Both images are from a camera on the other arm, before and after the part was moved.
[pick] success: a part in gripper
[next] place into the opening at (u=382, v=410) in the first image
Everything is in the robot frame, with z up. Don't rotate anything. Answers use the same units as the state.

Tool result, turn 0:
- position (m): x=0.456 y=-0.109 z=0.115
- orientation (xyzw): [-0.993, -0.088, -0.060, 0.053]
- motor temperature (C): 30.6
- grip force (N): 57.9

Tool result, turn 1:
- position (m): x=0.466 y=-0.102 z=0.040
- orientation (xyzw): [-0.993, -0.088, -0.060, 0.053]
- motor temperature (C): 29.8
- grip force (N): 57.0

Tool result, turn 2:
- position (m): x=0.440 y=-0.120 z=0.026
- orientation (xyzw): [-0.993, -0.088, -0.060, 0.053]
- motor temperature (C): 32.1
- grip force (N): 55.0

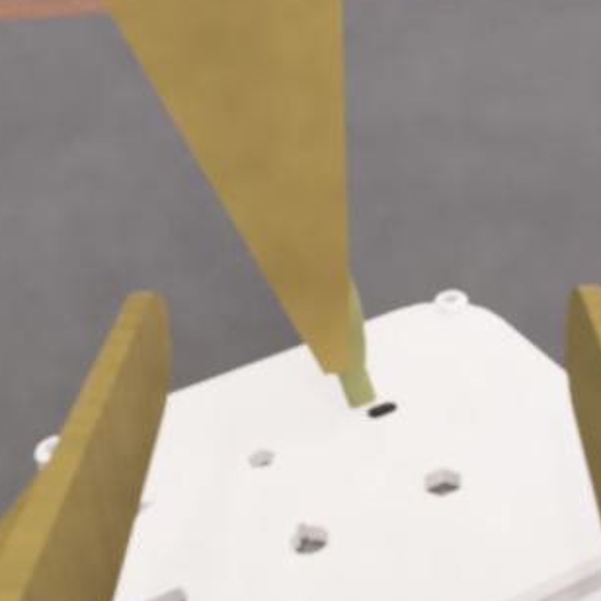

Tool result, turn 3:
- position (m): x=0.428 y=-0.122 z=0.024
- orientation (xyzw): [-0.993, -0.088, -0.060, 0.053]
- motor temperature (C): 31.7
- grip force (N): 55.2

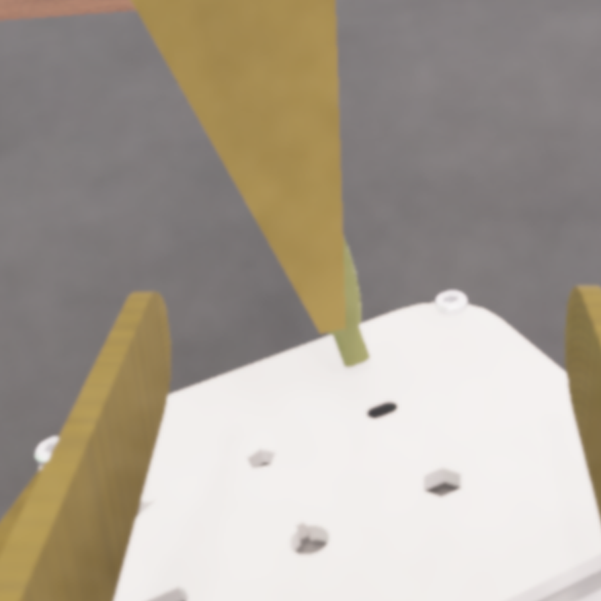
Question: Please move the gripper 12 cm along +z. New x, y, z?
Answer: x=0.428 y=-0.122 z=0.144
